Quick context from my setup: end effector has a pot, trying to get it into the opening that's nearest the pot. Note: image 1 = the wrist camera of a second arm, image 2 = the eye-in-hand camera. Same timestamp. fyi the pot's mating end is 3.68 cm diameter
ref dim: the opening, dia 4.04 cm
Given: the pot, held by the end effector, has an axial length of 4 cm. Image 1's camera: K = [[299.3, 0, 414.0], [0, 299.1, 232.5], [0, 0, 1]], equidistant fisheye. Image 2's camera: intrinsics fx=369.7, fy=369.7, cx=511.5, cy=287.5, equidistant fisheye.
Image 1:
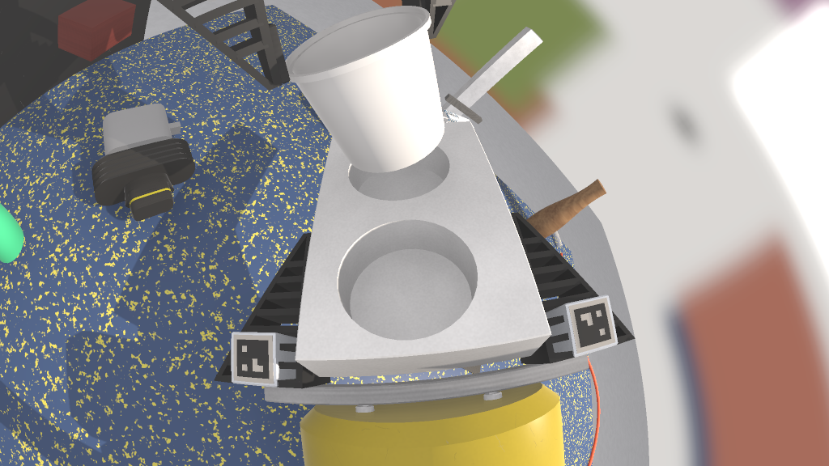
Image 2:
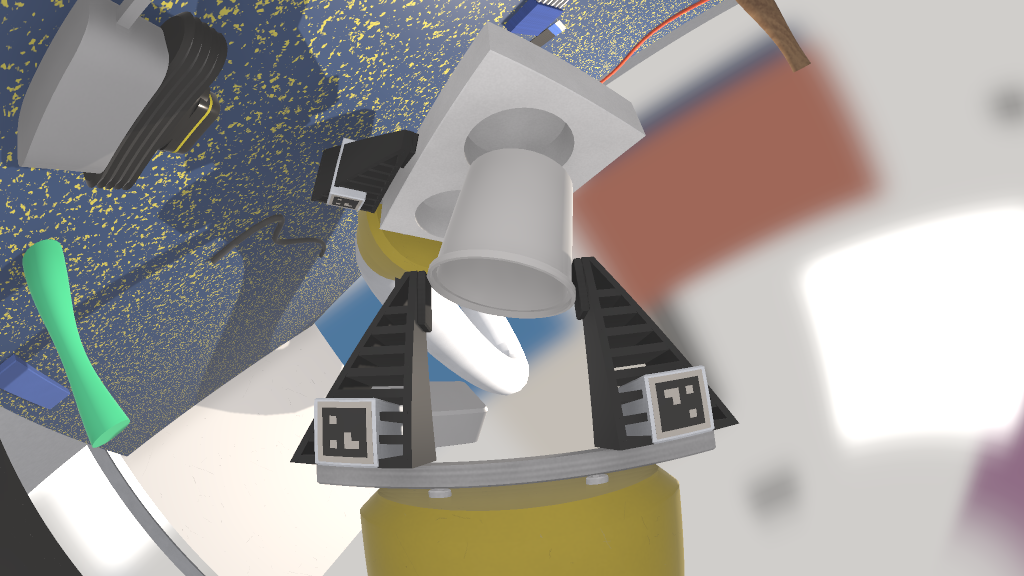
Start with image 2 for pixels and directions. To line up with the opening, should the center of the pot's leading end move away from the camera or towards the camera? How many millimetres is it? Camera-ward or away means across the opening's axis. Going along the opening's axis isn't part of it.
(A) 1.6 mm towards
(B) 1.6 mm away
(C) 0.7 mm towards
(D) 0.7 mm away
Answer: A

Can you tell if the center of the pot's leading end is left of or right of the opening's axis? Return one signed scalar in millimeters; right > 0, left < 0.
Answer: -1.8

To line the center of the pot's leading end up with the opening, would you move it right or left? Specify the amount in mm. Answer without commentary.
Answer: right, 1.8 mm

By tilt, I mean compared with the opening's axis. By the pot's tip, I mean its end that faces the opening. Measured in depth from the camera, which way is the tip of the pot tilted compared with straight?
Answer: Away from the camera

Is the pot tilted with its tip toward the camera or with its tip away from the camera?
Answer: It's tilted 2° with its tip away from the camera.

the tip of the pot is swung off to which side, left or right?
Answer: right

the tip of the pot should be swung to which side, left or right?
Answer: left
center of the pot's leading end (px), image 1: (393, 134)
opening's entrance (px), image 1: (398, 165)
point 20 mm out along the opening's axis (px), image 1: (393, 121)
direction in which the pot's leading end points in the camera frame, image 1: [0.25, 0.51, 0.83]
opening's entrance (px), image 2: (519, 149)
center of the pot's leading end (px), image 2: (519, 185)
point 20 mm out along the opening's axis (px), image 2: (525, 192)
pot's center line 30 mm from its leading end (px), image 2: (505, 262)
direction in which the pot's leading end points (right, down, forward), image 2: [0.15, -0.91, 0.38]
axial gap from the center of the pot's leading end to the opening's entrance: 15.7 mm
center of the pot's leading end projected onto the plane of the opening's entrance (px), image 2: (515, 152)
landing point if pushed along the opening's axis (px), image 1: (397, 168)

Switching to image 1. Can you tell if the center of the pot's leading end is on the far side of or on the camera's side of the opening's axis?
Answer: camera's side

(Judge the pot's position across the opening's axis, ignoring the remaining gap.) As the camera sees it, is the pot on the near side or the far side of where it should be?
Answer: the near side
